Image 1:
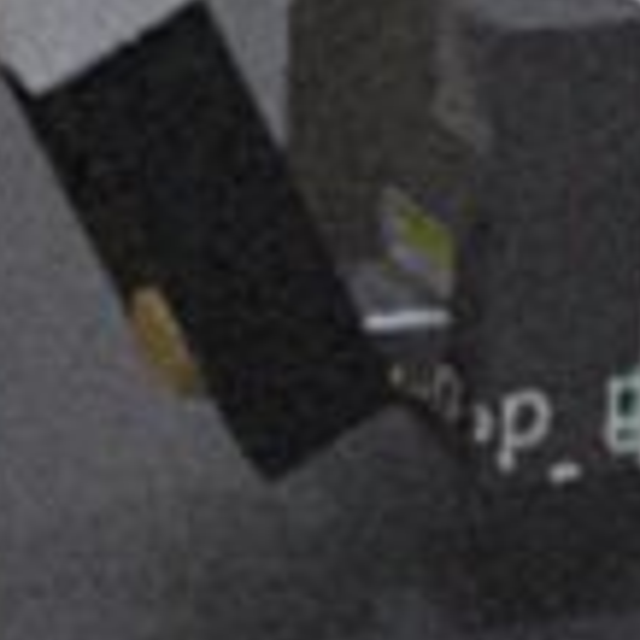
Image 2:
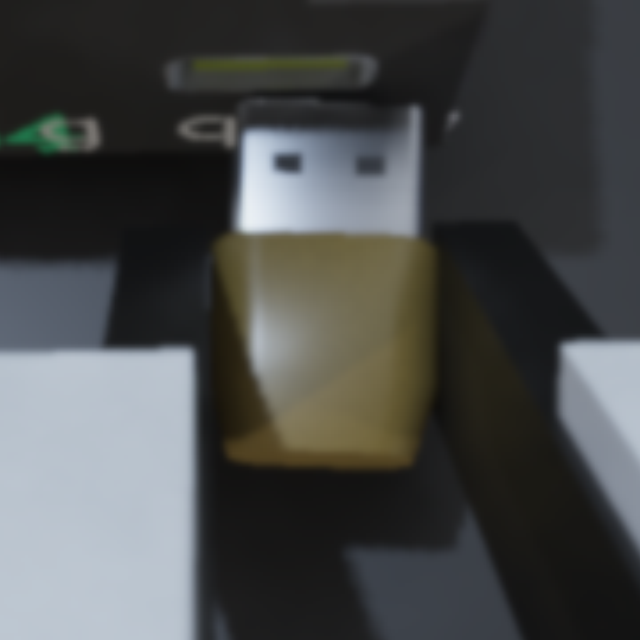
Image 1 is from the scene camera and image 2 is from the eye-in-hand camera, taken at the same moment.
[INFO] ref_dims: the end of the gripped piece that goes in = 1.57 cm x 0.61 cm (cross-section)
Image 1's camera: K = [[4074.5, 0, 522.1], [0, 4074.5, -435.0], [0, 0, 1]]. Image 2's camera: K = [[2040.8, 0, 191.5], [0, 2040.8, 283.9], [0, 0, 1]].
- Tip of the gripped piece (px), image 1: (421, 311)
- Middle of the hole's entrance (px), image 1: (418, 243)
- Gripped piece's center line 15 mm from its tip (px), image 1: (286, 327)
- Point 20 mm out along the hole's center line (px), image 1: (243, 266)
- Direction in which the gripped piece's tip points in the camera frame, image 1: [0.92, -0.04, 0.39]
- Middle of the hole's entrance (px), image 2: (270, 73)
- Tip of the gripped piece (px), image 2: (328, 113)
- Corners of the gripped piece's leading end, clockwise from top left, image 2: (235, 98), (425, 104), (418, 128), (234, 122)
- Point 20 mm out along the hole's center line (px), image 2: (277, 310)
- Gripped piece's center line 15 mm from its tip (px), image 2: (324, 286)
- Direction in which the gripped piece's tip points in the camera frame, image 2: [0.04, -0.97, 0.25]
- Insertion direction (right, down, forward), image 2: [-0.01, -0.97, 0.25]
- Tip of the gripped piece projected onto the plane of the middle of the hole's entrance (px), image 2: (327, 95)
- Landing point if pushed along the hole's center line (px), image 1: (435, 309)
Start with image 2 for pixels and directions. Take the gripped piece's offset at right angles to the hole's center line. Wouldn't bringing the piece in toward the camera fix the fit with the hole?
Yes
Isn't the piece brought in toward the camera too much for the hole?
No
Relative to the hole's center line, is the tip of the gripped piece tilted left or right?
Right
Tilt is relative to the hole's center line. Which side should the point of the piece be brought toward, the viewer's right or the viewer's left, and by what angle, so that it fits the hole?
The viewer's left, 3°
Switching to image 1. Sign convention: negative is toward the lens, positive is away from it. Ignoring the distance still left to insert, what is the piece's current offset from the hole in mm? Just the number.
-2.3
